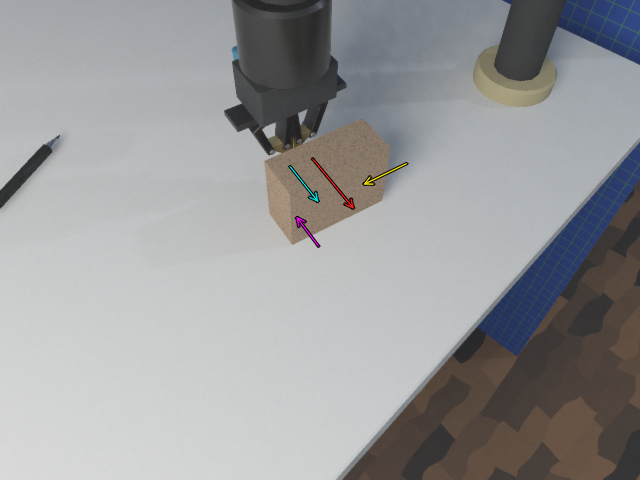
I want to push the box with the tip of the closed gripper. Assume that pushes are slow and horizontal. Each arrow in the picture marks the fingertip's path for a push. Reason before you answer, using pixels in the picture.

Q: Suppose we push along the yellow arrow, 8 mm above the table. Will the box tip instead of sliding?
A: Center of mass: (327, 182)
Path: (406, 163) to (364, 184)
The push is 8 mm up, and the edge of the base is 50 mm past the center of mass.
Tipping takes table friction over about 6.2, and most tables have less.
Answer: No
